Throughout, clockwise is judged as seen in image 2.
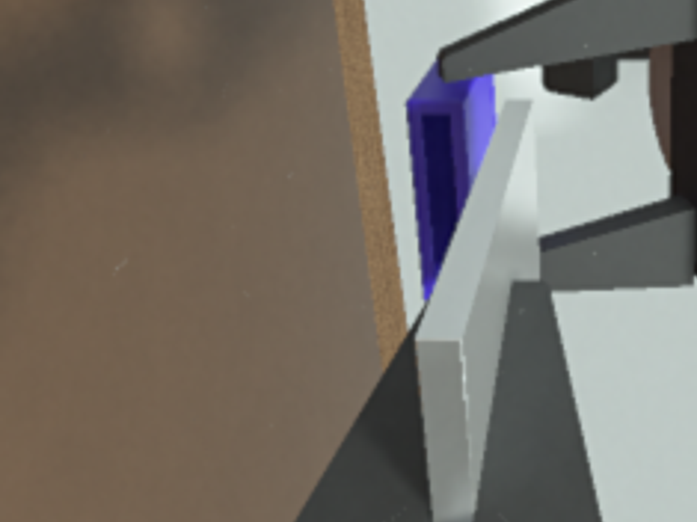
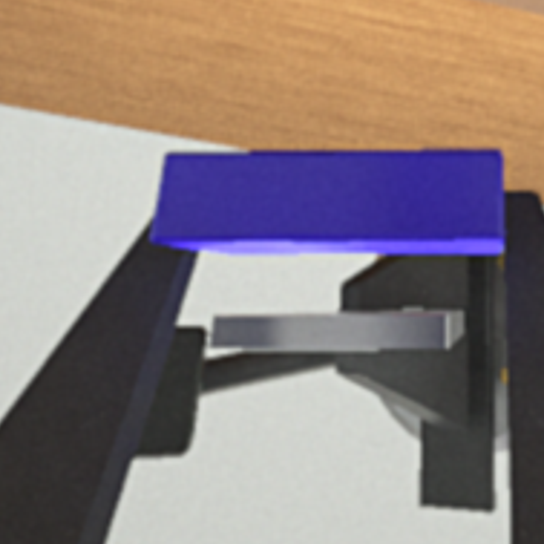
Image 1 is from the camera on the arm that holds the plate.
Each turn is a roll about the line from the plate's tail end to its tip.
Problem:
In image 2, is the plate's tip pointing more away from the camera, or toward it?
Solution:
Toward

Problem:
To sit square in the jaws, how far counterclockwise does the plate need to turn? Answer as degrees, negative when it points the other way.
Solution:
0
